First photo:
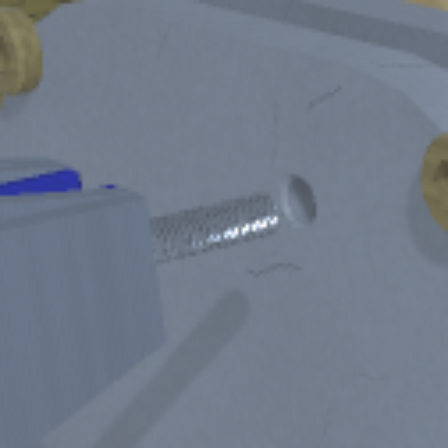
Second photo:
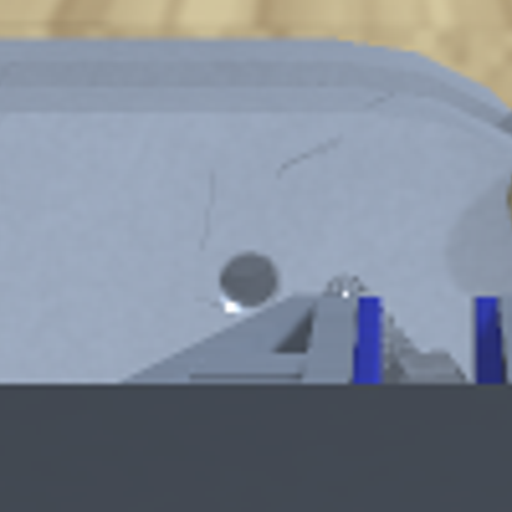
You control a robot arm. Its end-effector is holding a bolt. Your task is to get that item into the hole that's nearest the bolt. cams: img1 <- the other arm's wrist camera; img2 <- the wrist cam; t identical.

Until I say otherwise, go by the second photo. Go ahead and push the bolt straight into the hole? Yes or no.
No. Swing the bolt's back end 9° left, pivoting on its leading end. Move the bolt 5 mm left and 1 mm away from the camera. Then guide it straight in.
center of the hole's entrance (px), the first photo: (298, 202)
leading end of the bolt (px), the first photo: (265, 214)
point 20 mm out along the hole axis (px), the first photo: (56, 262)
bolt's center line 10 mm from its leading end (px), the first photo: (156, 241)
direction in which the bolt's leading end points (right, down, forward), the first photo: [0.63, -0.26, 0.73]
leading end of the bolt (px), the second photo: (342, 298)
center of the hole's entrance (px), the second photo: (248, 283)
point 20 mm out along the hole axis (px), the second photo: (268, 424)
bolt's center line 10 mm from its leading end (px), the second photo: (388, 356)
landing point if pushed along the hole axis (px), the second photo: (332, 257)
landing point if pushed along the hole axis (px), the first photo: (342, 194)
